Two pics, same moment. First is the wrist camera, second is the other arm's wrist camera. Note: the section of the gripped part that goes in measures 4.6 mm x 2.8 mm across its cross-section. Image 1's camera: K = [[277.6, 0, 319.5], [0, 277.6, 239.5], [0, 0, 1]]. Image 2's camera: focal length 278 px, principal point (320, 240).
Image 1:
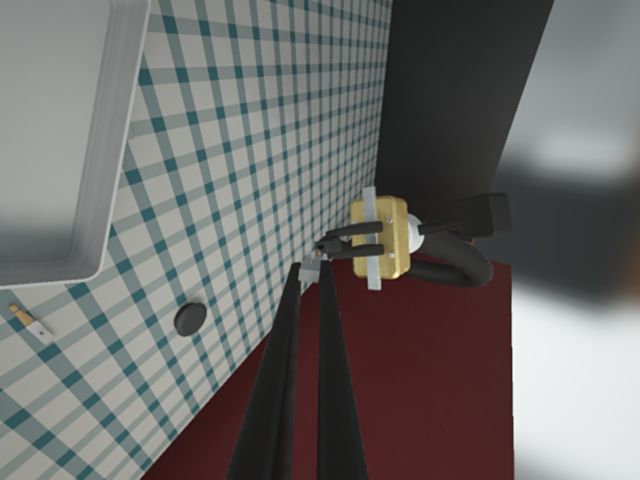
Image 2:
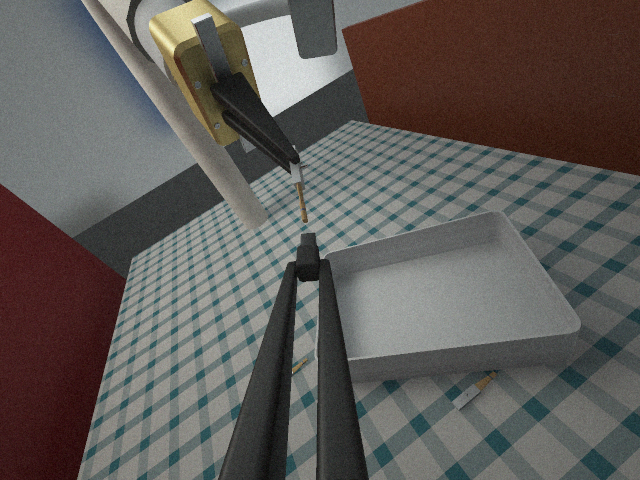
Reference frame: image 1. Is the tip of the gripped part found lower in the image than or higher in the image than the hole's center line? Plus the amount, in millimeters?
lower, 2.4 mm
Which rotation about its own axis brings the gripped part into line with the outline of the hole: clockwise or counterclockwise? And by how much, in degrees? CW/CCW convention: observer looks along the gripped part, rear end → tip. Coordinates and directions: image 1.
Hard to tell from this view: probably between 5.0° clockwise and 32.0° counterclockwise. I'd look again from closer, or from another side.
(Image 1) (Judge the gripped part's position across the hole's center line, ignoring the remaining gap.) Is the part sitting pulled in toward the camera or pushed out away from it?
Pulled in toward the camera, 2.0 mm.
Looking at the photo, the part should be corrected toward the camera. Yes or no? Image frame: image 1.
No
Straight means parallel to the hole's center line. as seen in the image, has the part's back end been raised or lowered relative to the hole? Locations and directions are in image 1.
it's been lowered.
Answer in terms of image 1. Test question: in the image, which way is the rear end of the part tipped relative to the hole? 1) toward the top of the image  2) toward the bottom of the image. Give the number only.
2
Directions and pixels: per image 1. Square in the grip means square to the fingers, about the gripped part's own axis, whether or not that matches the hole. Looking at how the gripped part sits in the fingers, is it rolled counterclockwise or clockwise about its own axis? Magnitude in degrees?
Can't tell exactly from this view: probably between 44.0° clockwise and 7.0° clockwise. I'd look again from closer, or from another side.
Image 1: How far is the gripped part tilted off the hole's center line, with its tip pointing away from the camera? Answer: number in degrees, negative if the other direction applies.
+19.7
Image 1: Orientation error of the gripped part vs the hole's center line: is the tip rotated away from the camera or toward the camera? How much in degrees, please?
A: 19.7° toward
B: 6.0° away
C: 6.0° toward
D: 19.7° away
D
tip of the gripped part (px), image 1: (316, 251)
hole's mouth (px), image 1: (320, 246)
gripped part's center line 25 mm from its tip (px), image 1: (313, 260)
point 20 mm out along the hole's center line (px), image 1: (307, 249)
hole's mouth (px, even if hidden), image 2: (309, 239)
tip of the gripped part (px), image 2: (305, 221)
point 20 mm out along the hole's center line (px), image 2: (309, 216)
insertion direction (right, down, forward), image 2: [0.01, 0.68, -0.74]
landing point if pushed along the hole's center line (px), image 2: (304, 236)
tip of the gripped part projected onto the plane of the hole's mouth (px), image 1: (324, 249)
